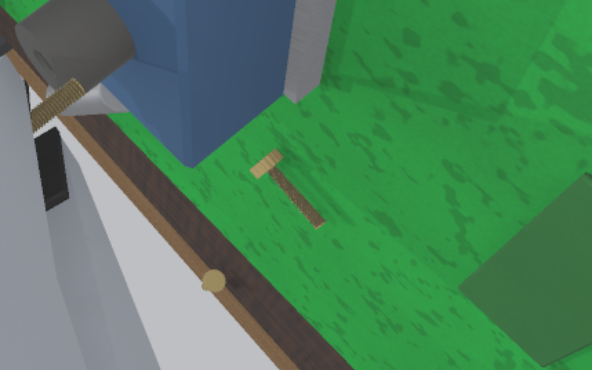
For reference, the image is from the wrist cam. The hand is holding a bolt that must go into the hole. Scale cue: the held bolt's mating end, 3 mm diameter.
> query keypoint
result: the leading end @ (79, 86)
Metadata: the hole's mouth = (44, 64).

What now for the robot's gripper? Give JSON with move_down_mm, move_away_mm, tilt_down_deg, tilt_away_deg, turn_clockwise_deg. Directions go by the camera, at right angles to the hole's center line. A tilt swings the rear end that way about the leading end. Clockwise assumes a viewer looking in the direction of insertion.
{"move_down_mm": -5.5, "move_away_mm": 10.1, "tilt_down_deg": 0, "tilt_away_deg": -2, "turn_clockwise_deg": 0}
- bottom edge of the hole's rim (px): (52, 74)
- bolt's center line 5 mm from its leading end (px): (50, 107)
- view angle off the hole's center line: 78°
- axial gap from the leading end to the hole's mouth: 0 mm
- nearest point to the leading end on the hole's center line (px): (43, 64)
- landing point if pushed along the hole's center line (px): (80, 85)
